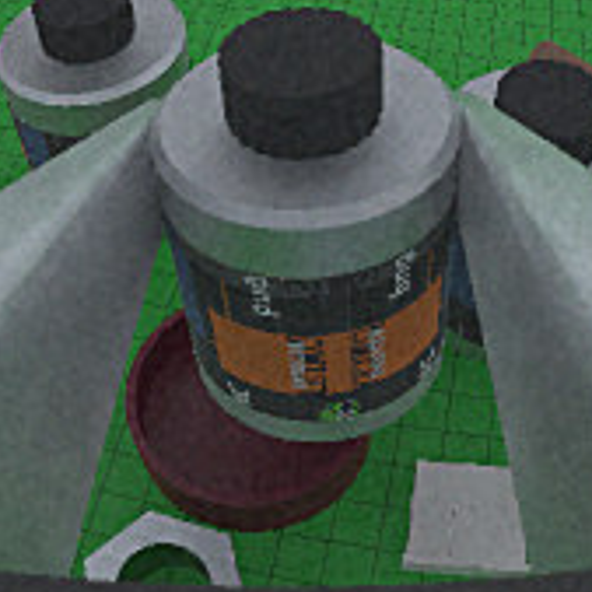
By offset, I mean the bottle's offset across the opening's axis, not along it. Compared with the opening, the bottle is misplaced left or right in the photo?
Right

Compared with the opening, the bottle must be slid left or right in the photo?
Left

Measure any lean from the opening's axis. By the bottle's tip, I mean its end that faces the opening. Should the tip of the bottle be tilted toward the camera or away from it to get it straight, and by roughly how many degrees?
Away from the camera, 6°

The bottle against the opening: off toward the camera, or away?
toward the camera

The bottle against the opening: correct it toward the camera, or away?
away
